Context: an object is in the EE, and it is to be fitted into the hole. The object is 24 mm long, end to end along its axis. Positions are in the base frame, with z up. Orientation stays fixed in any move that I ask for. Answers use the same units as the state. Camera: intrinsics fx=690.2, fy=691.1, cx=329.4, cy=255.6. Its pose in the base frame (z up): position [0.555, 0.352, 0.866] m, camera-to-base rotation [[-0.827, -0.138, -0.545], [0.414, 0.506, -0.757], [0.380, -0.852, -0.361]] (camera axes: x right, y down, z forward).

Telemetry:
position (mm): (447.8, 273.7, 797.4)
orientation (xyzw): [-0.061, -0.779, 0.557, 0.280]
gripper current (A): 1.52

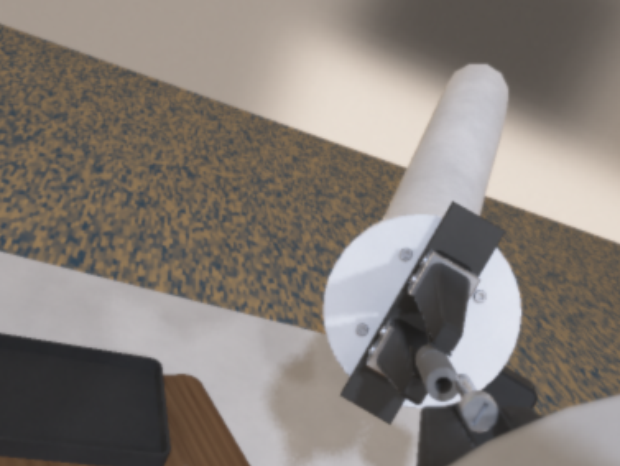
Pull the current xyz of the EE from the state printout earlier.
(447.8, 273.7, 797.4)
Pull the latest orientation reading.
[-0.061, -0.779, 0.557, 0.280]
